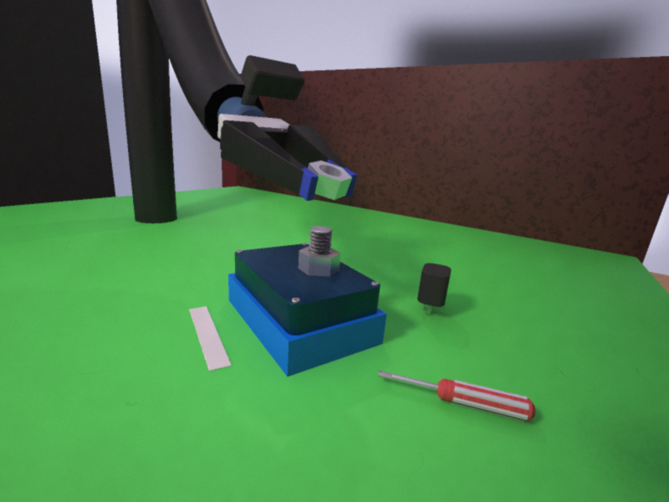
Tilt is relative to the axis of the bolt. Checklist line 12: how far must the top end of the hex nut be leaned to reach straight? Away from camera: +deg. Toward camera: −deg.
15.7°
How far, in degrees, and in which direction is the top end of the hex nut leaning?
14.2° to the right
